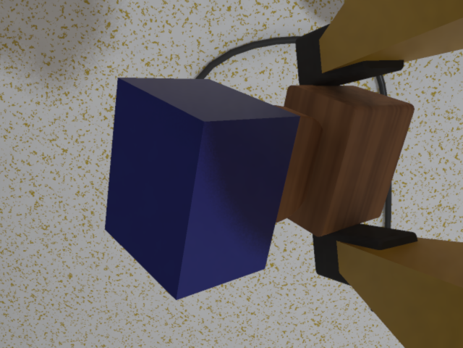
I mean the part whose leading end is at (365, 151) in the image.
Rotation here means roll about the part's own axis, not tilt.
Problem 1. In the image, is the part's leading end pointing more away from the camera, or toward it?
Away
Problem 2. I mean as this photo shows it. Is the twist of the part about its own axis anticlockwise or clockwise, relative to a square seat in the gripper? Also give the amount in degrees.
Clockwise, 24°
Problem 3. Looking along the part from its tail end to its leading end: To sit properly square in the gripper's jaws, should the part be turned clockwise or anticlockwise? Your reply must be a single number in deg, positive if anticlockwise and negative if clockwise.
+24
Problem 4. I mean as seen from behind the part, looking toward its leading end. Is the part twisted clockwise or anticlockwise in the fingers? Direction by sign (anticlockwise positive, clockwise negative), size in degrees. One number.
-24
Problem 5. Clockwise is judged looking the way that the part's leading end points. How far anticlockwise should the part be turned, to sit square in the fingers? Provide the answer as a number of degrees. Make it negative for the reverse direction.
+24
